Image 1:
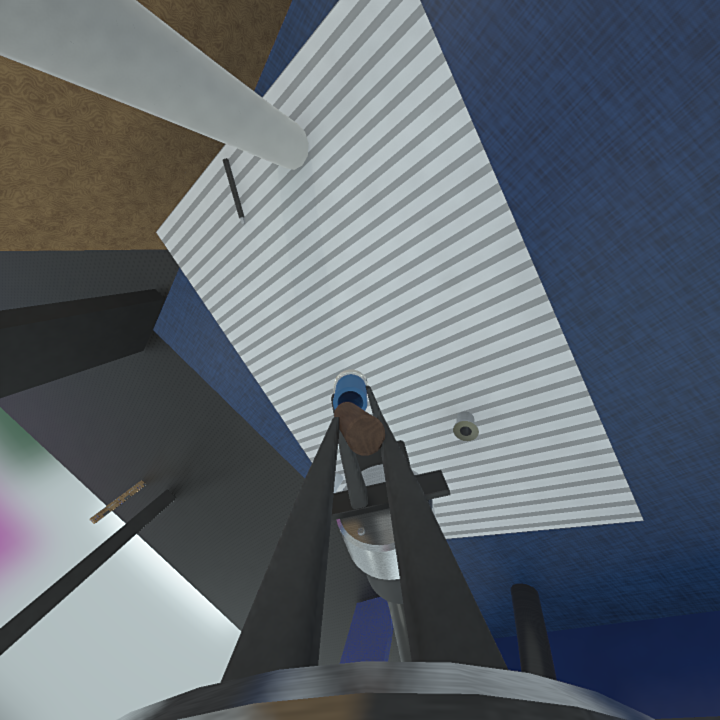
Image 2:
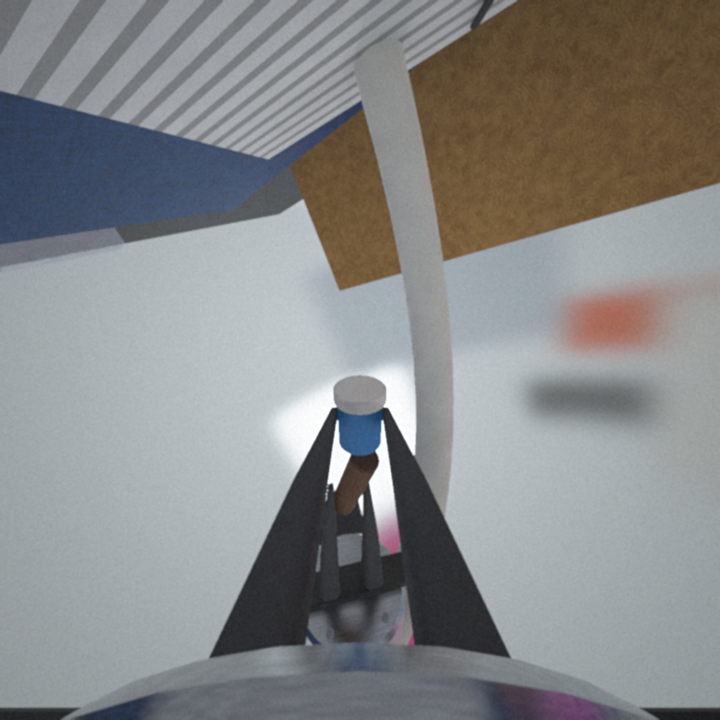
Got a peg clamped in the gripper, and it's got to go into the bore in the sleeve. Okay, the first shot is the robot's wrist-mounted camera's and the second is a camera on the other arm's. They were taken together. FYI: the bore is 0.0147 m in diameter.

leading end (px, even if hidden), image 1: [346, 415]
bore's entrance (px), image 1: [350, 402]
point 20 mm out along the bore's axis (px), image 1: [349, 419]
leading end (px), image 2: [365, 457]
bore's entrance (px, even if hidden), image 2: [359, 439]
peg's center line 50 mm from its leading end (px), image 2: [344, 500]
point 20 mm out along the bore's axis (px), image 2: [359, 471]
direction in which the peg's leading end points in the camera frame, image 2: [0.24, -0.73, -0.65]
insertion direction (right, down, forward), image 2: [0.00, -0.90, -0.43]
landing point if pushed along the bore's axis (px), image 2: [365, 444]
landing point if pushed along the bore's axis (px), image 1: [347, 408]

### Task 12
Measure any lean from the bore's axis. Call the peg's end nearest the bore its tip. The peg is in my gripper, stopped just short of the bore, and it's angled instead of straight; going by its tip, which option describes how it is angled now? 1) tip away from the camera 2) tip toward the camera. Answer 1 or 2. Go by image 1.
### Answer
1

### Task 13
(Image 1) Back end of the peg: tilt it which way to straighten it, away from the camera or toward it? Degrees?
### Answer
Away from the camera, 19.6°

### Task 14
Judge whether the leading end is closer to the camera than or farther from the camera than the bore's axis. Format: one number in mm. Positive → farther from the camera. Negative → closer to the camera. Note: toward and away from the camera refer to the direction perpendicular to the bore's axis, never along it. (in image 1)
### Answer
+3.5

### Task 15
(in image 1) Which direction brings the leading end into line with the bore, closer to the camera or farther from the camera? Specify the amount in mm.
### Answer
closer, 3.5 mm

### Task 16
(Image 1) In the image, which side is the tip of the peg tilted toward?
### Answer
Left

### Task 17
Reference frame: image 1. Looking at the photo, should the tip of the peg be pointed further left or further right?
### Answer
It should be pointed further right.
